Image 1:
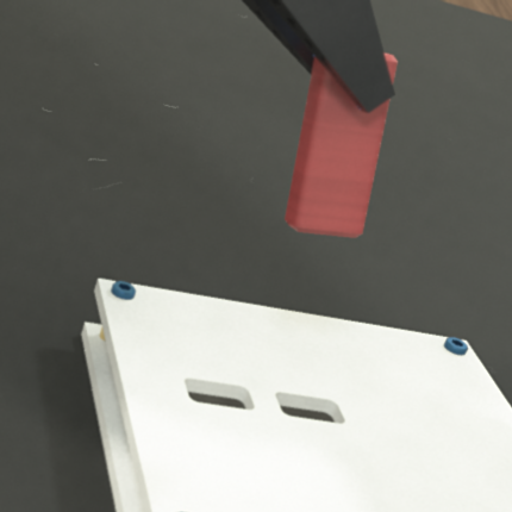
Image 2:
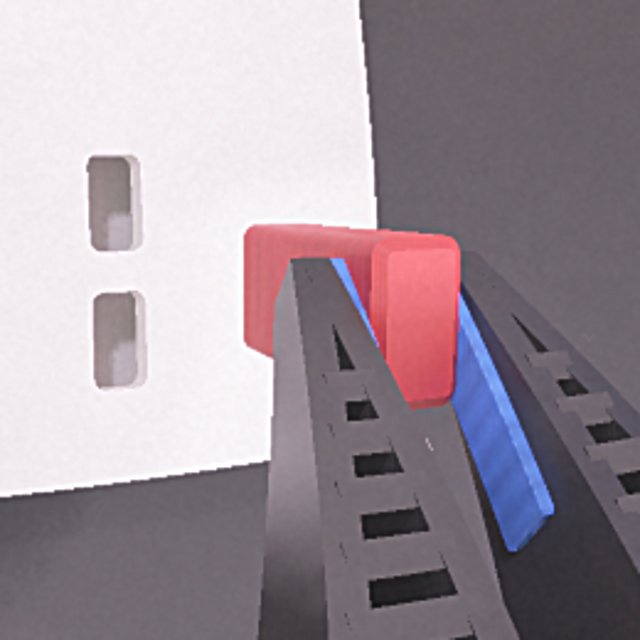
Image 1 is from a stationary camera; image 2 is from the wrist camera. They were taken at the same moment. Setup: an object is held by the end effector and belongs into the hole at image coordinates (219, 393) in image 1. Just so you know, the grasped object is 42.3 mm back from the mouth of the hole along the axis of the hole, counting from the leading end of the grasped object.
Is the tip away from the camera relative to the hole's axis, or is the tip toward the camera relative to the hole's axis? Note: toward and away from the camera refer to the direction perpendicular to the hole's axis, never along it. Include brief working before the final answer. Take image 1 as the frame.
Image 1: tip at (322, 231), hole at (219, 393)
Image 2: tip at (274, 285), hole at (120, 340)
Let g be the gap along the axis, d the offset away from image 1's camera, and s the offset to the right in image 1
s ≈ 7.9 mm
In image 1 it looks 38.1 mm out along the axis: 0.86 g + 0.51 d - 0.01 s = 38.1
In image 2 it looks 17.2 mm out along the axis: 0.44 g - 0.87 d + 0.2 s = 17.2
Solving: g = 42.3 mm, d = 3.5 mm
Answer: Away
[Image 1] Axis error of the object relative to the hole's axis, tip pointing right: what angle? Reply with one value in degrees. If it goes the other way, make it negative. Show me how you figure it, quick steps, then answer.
Tip at (322, 231)
20 mm back along its center line: (341, 132)
If it were straight, that would be at (357, 141)
The difference has a component of 17.9 px left
At about 5.15 px/mm, that's 17.9 / 5.15 = 3.5 mm
Its back end leans asin(3.5 / 20) = 10° that way, so its tip points right
Answer: 10
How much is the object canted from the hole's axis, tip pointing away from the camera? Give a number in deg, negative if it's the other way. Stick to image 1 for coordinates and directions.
-12
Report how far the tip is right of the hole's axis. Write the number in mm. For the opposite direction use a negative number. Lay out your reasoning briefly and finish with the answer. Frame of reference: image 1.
Tip at (322, 231), hole at (219, 393)
Gap along the axis ≈ 42.3 mm
Pushed straight in, it lands at (256, 399)
Its miss has a component of 36.4 px right
Scale that way ≈ 4.61 px/mm
Offset = 36.4 / 4.61 = 7.9 mm
Answer: 7.9
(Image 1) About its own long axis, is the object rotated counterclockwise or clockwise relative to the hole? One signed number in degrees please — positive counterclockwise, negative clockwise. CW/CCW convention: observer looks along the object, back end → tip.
0
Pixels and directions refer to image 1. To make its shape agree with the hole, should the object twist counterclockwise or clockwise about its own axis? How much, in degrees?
0°
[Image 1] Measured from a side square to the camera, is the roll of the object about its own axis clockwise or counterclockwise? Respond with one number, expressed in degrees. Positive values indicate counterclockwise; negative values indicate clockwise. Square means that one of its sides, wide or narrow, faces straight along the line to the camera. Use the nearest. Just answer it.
21
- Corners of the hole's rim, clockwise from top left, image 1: (182, 376), (247, 386), (256, 411), (190, 401)
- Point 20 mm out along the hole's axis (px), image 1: (248, 317)
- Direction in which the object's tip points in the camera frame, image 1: [-0.13, 0.95, 0.29]
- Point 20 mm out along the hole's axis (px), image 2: (184, 348)
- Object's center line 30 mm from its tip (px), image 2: (389, 316)
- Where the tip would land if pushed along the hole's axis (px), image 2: (117, 284)
